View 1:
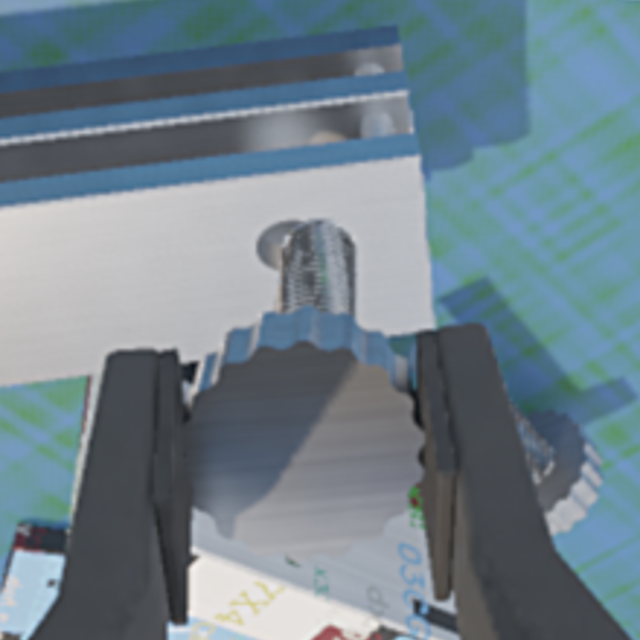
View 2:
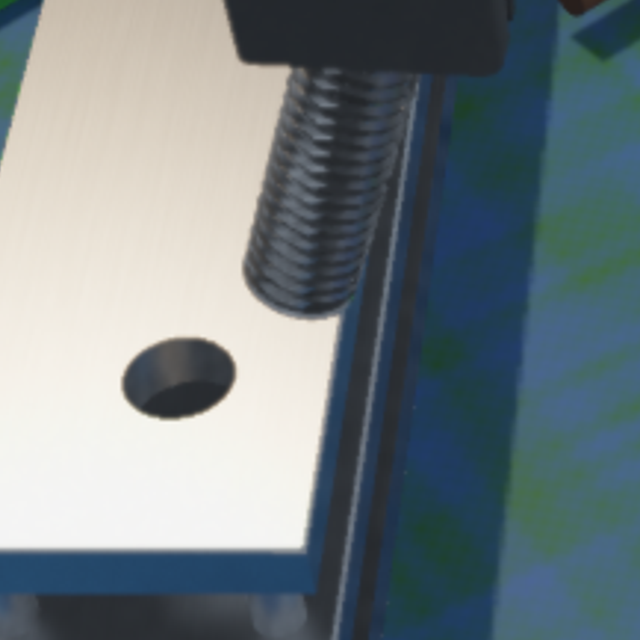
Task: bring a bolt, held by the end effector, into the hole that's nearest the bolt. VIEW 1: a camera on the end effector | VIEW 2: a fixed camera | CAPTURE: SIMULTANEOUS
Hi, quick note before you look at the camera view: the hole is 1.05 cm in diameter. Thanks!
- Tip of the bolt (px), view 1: (319, 251)
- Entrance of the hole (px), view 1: (291, 246)
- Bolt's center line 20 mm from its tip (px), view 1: (313, 321)
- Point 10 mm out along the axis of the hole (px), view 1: (293, 295)
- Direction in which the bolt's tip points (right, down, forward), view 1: [-0.03, -0.23, 0.97]
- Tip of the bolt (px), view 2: (298, 282)
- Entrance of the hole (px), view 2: (179, 377)
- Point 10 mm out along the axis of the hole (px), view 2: (157, 297)
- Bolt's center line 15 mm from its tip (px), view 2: (334, 148)
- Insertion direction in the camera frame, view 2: [0.02, 0.59, 0.80]
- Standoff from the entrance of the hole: 17 mm
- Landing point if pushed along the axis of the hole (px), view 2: (327, 418)
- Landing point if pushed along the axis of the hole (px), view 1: (313, 170)
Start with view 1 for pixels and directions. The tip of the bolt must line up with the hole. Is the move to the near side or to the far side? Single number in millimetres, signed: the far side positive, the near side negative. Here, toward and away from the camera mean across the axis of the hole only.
14
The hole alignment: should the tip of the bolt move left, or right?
Left
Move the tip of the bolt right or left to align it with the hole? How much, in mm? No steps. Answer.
4 mm left
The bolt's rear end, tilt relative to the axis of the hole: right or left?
Left
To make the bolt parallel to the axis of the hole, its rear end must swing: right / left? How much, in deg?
4 degrees right
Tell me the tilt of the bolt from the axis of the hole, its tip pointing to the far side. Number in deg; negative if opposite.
20
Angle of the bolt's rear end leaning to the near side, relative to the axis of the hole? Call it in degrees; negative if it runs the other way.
20
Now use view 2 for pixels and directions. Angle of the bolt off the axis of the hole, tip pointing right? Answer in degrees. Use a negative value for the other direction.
-20
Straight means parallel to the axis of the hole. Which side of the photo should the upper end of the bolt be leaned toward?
The left.
